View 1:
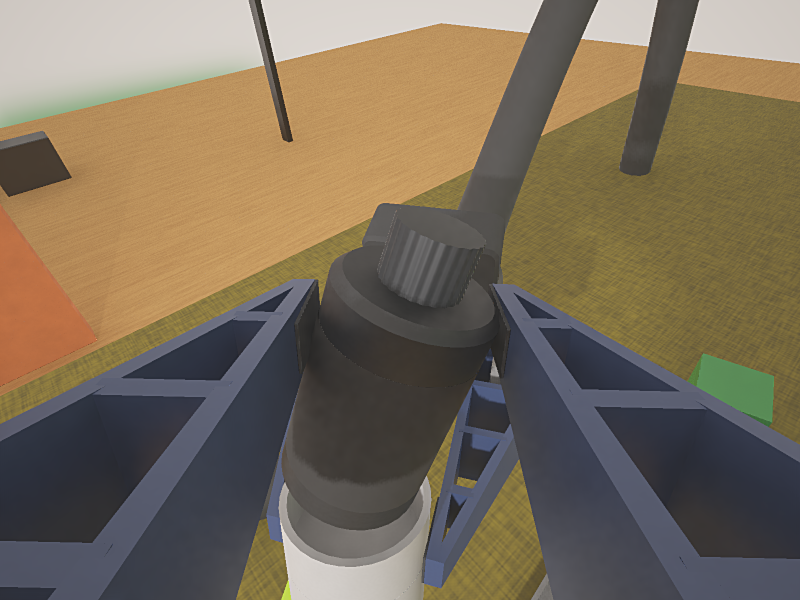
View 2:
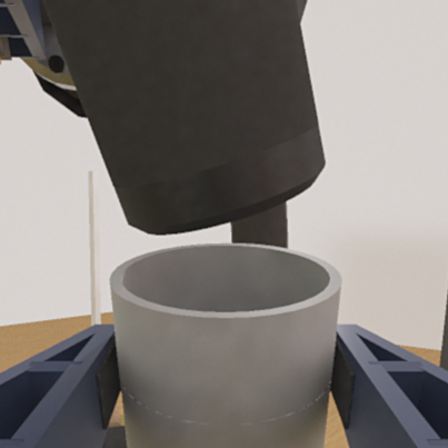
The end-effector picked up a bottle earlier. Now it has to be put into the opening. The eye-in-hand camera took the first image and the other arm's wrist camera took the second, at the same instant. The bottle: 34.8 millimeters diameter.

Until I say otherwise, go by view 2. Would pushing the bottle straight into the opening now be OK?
Not yet. Tilt the bottle's rear end 16.0 degrees to the right, pivoting on its leading end. Shift the bottle 2.9 mm toward the viewer. Then guide it straight in.
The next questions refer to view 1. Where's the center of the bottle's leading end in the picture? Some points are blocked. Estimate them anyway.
(350, 468)
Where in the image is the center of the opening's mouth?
(356, 492)
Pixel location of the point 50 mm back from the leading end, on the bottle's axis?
(411, 304)
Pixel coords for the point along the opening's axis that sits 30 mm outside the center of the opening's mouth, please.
(354, 405)
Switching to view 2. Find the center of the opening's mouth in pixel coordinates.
(225, 272)
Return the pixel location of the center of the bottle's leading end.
(227, 201)
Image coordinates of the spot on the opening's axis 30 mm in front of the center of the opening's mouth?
(225, 82)
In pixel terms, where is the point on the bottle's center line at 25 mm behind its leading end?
(181, 38)
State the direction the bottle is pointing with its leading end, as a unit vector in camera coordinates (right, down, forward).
[0.28, 0.86, 0.43]
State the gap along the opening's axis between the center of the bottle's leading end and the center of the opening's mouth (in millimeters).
11.9 mm
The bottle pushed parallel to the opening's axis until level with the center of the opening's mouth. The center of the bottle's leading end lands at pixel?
(226, 267)
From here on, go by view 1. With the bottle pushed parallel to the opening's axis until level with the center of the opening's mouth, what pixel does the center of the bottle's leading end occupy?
(351, 501)
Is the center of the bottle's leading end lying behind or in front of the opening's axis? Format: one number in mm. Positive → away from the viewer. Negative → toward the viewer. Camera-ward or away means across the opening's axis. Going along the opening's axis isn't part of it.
-2.5
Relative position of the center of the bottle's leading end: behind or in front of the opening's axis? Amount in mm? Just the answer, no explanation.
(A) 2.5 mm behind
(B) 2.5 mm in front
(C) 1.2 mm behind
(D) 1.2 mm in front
B
